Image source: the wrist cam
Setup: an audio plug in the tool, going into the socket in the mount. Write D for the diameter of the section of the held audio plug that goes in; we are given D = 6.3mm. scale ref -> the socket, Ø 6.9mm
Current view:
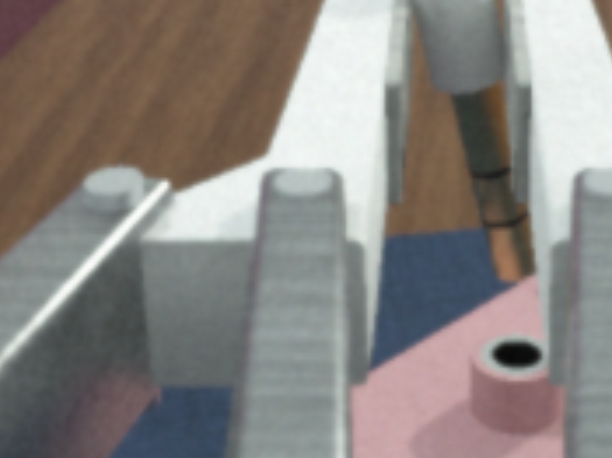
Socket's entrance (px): (516, 354)
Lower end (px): (518, 271)
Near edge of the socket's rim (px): (516, 369)
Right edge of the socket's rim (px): (542, 355)
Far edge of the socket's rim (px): (516, 340)
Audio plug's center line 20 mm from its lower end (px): (487, 142)
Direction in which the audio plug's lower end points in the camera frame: [0.22, 0.91, 0.36]
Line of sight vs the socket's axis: 58°
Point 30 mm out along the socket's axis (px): (519, 146)
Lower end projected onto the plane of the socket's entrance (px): (517, 350)

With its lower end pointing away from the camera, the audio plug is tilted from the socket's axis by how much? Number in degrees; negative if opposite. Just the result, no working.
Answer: 7

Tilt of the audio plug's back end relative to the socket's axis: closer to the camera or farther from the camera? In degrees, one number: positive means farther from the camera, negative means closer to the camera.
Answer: -7

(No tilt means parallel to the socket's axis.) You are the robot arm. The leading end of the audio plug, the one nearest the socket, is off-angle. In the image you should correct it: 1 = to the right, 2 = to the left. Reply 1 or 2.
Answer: 2
